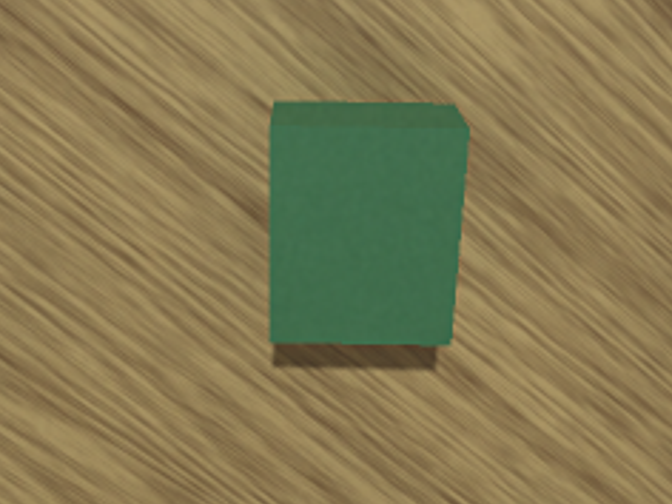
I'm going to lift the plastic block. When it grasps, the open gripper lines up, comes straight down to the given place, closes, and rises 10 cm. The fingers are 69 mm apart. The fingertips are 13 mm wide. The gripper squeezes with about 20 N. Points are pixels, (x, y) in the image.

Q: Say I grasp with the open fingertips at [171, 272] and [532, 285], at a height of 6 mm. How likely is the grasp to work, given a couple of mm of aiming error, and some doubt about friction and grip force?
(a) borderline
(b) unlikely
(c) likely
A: c
